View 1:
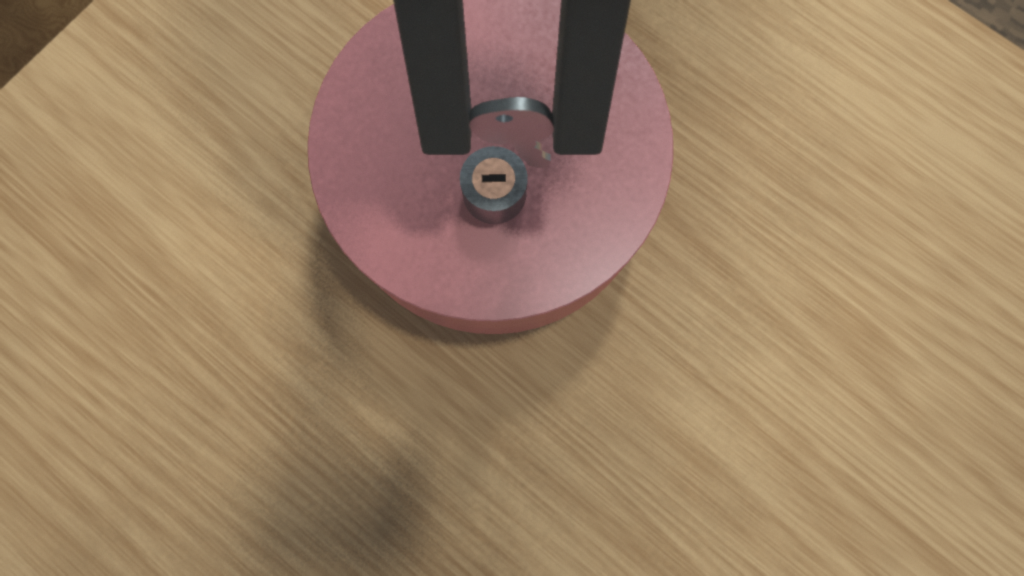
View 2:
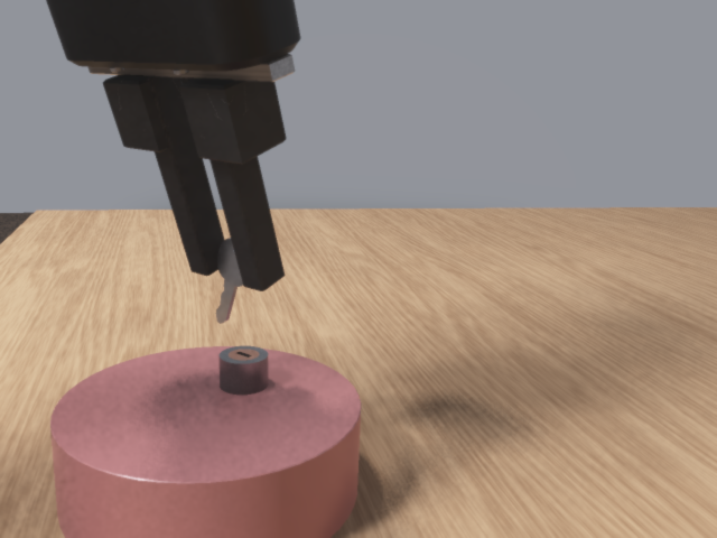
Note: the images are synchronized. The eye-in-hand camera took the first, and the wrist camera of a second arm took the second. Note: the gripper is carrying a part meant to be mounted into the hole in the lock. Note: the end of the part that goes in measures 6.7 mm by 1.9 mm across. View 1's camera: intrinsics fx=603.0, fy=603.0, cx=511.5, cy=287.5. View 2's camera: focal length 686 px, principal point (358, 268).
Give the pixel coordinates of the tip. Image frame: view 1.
(543, 164)
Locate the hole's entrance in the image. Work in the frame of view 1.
(493, 178)
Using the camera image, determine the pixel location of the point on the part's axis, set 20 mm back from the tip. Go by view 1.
(523, 137)
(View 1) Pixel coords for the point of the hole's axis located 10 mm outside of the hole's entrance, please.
(492, 165)
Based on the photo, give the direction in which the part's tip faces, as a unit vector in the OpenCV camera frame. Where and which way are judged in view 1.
[0.30, 0.14, 0.94]
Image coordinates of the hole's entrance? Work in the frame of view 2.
(243, 354)
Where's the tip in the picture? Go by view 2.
(220, 322)
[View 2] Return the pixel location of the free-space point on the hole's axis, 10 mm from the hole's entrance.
(243, 332)
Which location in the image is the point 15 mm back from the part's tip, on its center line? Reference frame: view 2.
(228, 292)
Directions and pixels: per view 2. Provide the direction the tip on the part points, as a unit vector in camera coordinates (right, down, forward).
[-0.30, 0.87, 0.39]
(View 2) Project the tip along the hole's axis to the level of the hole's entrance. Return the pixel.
(220, 346)
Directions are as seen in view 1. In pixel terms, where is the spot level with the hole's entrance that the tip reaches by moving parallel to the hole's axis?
(540, 178)
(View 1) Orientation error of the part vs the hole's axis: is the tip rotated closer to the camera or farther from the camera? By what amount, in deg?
2.6° farther
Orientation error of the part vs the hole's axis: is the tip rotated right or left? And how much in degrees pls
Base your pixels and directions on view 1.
17.5° right
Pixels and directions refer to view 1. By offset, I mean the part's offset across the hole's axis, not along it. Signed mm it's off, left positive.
-14 mm
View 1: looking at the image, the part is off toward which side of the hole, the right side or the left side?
the right side
